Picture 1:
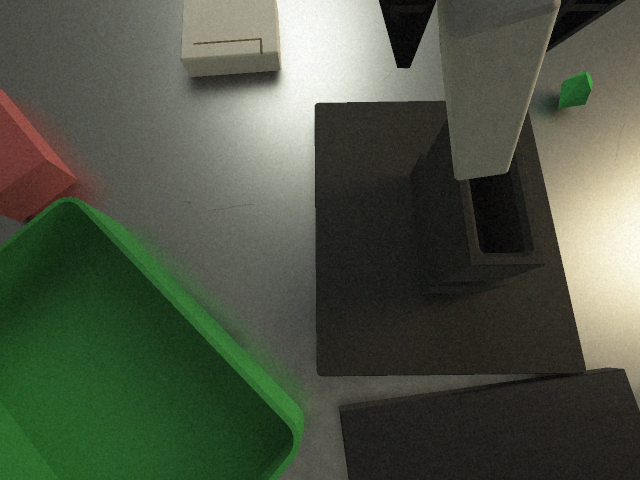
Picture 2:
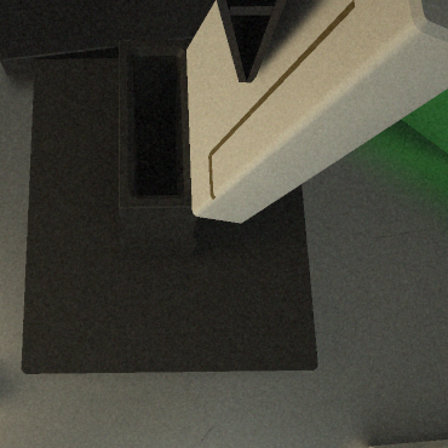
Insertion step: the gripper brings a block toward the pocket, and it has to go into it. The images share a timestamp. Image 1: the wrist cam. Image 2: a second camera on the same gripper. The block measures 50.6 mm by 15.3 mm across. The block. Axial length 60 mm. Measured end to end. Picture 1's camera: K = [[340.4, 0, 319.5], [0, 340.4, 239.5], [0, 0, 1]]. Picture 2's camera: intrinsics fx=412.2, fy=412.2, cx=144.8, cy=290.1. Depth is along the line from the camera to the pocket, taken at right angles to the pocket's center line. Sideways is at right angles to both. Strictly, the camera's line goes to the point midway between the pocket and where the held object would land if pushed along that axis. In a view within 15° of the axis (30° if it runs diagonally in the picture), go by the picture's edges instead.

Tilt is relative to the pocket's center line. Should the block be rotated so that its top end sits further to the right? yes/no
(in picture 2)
no
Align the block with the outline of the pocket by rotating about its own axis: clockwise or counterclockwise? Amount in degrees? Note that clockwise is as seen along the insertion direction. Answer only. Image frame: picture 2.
1 degree counterclockwise
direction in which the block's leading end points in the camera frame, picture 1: [0.37, 0.23, 0.90]
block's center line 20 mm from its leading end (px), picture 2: (257, 84)
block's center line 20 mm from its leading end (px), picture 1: (474, 65)
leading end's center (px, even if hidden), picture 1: (471, 107)
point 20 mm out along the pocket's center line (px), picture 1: (524, 156)
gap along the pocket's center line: 20.3 mm
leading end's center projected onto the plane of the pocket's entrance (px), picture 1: (449, 142)
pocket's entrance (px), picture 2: (157, 119)
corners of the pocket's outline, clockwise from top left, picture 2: (133, 51), (180, 51), (184, 192), (134, 193)
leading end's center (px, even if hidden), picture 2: (213, 134)
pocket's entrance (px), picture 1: (494, 184)
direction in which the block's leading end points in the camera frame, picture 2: [-0.35, 0.22, 0.91]
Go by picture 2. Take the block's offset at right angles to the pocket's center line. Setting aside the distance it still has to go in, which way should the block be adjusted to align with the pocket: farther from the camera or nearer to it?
Farther
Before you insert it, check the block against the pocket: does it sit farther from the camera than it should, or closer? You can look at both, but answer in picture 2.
Closer
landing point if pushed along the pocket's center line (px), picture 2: (203, 170)
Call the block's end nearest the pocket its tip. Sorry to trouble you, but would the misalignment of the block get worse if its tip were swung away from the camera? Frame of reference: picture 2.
No
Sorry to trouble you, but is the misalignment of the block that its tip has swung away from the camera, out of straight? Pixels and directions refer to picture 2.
No
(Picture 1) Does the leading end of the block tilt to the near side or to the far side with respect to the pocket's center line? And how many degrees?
16 degrees to the far side
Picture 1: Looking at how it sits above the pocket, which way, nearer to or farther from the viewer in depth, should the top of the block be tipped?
Away from the viewer
